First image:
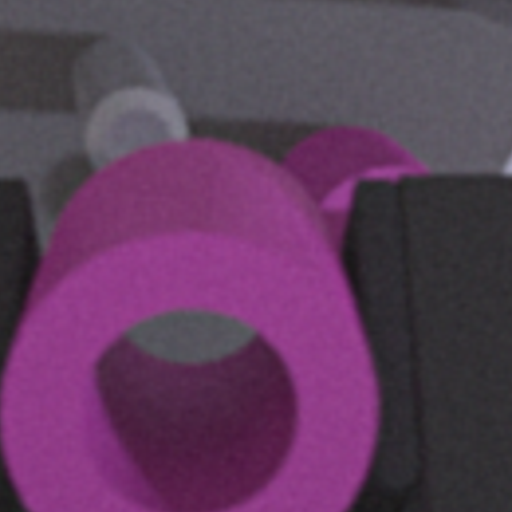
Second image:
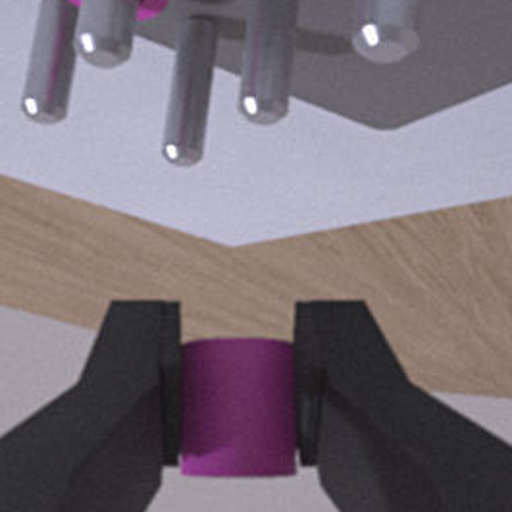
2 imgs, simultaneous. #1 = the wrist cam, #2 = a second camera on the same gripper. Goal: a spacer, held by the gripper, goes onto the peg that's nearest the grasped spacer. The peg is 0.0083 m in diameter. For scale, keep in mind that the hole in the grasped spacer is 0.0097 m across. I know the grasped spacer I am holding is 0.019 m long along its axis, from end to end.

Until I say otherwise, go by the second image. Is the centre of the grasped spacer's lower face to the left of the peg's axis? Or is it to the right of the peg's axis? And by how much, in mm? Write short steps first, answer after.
Leading end at [237, 343], peg at [261, 118]
Gap along the axis ≈ 36.2 mm
Pushed straight on, it lands at [261, 118]
Its miss has a component of 0.1 px to the right
Scale that way ≈ 6.23 px/mm
Offset = 0.1 / 6.23 = 0.0 mm
Final answer: 0.0 mm

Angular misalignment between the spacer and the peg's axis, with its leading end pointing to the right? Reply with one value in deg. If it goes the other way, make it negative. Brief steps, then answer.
Leading end at [237, 343]
10 mm back along its center line: [237, 412]
If it were straight, that would be at [229, 411]
The difference has a component of 8.3 px to the right
At about 6.87 px/mm, that's 8.3 / 6.87 = 1.2 mm
Its back end leans asin(1.2 / 10) = 7° that way, so its leading end points to the left
Final answer: -7
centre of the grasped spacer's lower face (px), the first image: [191, 281]
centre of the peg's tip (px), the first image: [138, 141]
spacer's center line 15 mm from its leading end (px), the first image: [190, 382]
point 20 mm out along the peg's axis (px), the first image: [163, 206]
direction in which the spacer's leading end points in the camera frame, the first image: [-0.05, -0.13, 0.99]
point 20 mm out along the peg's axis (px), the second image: [248, 238]
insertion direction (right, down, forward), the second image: [0.12, -0.96, 0.23]
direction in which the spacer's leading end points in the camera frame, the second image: [0.00, -0.97, 0.24]
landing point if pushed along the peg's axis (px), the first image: [138, 141]
